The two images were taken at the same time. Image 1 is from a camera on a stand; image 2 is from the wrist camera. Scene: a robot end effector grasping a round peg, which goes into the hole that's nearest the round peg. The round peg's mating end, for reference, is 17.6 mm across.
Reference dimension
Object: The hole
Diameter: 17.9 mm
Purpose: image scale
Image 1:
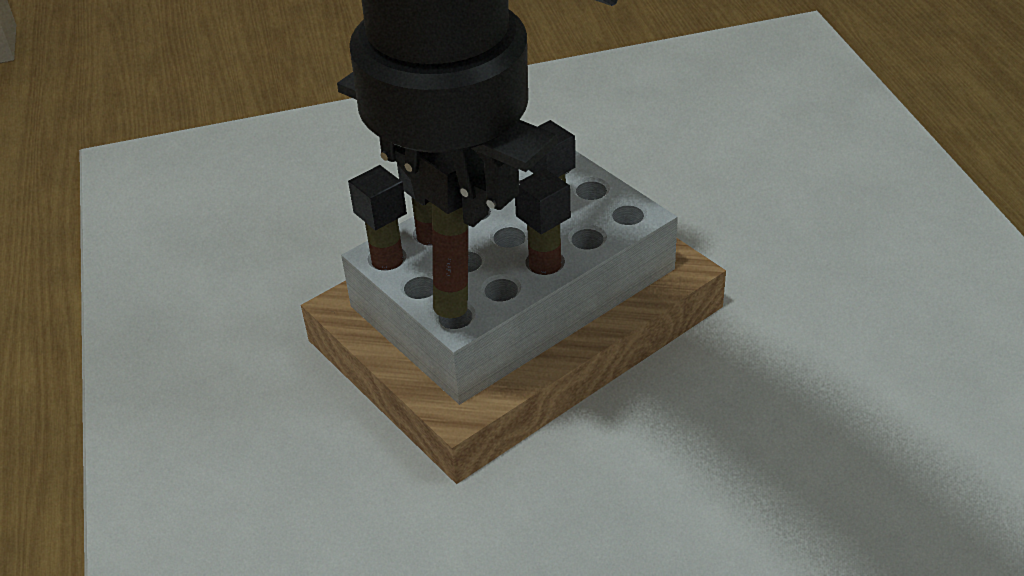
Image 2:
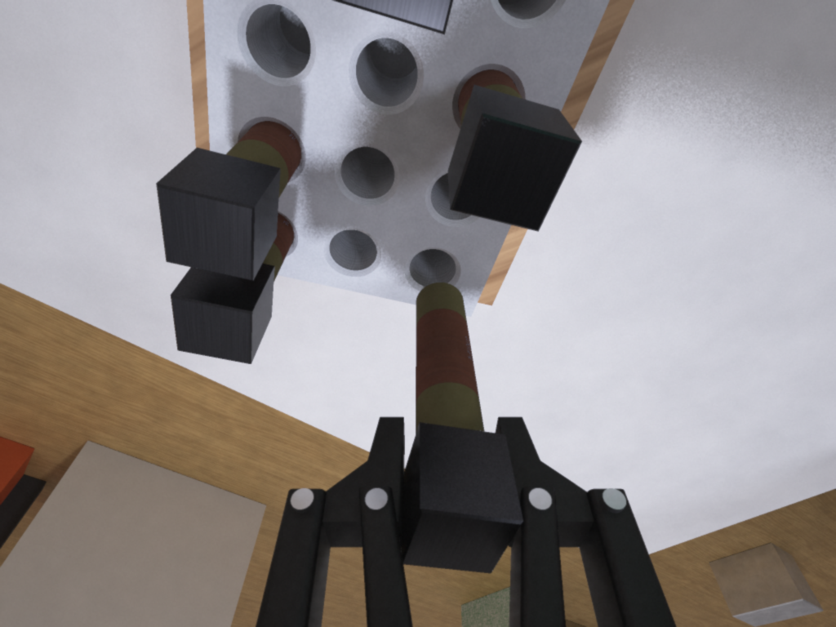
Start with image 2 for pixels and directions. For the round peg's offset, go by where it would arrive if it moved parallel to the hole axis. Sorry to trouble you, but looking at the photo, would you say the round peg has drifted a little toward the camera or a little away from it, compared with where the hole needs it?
away
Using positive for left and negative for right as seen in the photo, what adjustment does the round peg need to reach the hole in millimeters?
+2.6 mm
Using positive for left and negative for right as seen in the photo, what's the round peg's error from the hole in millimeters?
-2.6 mm
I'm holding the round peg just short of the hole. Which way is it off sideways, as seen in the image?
Right.
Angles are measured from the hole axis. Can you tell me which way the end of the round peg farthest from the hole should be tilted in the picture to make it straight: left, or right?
Left
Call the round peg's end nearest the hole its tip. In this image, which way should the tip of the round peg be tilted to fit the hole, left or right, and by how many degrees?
Right, 2 degrees
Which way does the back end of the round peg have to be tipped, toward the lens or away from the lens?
Away from the lens
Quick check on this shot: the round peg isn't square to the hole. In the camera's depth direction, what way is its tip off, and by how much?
Away from the camera, 5°
